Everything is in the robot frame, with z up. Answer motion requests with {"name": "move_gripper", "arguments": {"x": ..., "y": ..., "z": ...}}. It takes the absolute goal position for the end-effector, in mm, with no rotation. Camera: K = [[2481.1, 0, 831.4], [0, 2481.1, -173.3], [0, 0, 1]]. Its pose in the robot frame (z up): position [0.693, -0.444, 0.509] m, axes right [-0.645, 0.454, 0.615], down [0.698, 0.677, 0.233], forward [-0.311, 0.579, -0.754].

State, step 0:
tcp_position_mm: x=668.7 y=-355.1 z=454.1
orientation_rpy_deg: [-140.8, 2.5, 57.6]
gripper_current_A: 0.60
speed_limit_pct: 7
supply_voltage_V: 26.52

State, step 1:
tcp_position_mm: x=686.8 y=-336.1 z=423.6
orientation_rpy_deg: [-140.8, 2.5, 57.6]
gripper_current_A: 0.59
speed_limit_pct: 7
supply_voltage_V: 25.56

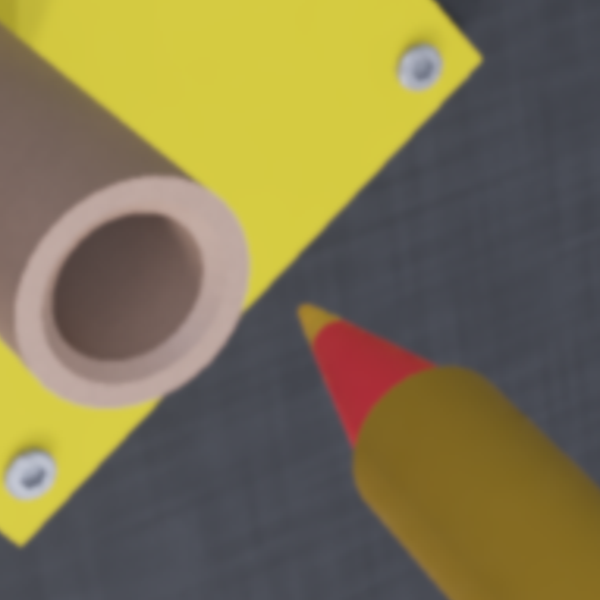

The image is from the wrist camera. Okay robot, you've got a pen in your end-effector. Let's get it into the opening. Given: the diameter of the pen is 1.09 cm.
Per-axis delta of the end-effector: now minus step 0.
x=18.1 y=19.0 z=-30.5

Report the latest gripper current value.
0.59 A

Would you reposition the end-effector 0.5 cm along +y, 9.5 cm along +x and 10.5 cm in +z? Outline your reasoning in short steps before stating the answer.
Now at x=686.8 y=-336.1 z=423.6
Move by x=95.0 y=5.0 z=105.0
x: 686.8 + 95.0 = 781.8
y: -336.1 + 5.0 = -331.1
z: 423.6 + 105.0 = 528.6
Answer: {"name": "move_gripper", "arguments": {"x": 781.8, "y": -331.1, "z": 528.6}}
